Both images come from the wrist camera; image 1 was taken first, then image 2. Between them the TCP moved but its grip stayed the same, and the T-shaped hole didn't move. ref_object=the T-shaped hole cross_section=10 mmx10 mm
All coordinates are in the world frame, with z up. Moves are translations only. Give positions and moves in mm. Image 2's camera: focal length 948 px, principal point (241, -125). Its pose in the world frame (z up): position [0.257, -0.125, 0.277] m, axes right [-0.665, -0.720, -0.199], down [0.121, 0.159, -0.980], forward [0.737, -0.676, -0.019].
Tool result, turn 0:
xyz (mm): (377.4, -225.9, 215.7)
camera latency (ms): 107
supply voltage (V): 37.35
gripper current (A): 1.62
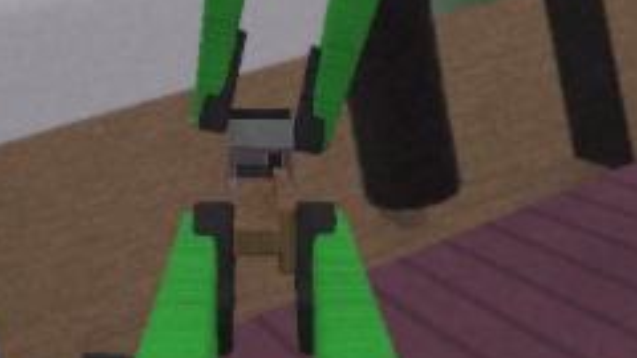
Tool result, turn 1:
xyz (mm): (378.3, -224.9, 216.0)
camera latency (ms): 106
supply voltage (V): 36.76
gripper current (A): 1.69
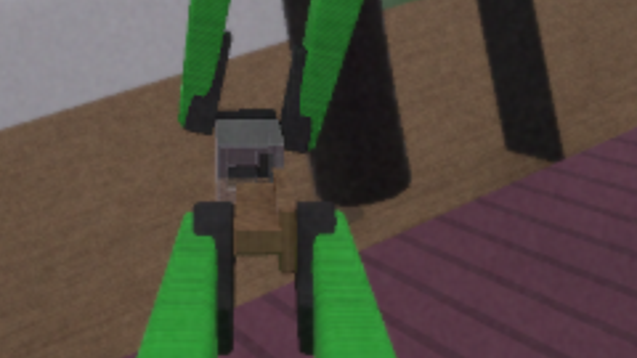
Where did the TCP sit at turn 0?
(377.4, -225.9, 215.7)

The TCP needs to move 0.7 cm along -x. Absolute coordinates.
(371.3, -224.9, 216.0)

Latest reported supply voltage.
36.76 V
